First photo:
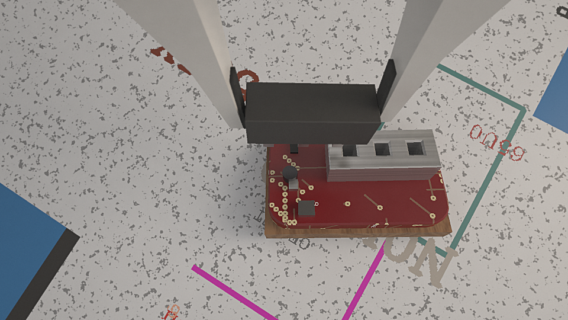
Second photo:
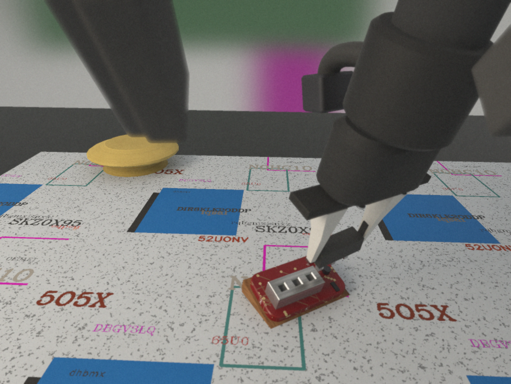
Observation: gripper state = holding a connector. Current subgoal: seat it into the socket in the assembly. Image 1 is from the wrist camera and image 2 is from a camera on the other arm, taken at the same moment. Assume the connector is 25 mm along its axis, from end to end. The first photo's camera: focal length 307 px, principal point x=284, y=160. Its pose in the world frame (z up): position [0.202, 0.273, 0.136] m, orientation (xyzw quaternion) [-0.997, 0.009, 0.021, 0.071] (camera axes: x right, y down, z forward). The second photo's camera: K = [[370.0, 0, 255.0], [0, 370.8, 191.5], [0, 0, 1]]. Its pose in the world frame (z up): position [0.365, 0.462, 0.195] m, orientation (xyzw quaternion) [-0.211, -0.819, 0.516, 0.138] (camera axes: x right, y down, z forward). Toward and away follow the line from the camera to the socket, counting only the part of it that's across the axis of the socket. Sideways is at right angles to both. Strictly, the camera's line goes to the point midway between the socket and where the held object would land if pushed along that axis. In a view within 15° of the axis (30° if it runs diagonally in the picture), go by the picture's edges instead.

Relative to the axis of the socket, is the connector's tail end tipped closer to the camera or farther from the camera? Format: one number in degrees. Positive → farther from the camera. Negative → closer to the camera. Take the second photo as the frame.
-3
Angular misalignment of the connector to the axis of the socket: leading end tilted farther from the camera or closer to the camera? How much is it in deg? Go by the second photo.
3° farther
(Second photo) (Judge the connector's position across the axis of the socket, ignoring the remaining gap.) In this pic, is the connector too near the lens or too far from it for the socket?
Too far
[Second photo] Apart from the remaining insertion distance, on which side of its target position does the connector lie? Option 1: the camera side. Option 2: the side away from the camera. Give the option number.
2
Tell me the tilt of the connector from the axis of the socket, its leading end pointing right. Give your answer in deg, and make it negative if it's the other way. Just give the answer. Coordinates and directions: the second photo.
5
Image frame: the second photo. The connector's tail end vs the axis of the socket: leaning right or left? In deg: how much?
5° left
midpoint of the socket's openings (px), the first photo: x=382, y=148
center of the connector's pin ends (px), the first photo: x=302, y=142
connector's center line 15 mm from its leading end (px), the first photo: x=308, y=120
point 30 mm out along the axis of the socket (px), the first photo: x=408, y=97
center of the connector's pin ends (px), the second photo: x=331, y=262
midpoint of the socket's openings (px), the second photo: x=297, y=281
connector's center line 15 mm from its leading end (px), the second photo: x=335, y=249
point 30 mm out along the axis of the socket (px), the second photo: x=307, y=255
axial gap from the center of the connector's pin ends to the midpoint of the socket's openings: 7.3 mm
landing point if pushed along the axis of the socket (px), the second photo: x=328, y=268
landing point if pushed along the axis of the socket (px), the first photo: x=302, y=151
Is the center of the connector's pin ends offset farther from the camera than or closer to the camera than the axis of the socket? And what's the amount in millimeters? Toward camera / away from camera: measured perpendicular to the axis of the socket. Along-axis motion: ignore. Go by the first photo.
9.7 mm closer
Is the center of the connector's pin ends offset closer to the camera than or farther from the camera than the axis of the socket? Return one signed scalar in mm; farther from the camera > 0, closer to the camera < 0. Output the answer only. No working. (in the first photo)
-9.7
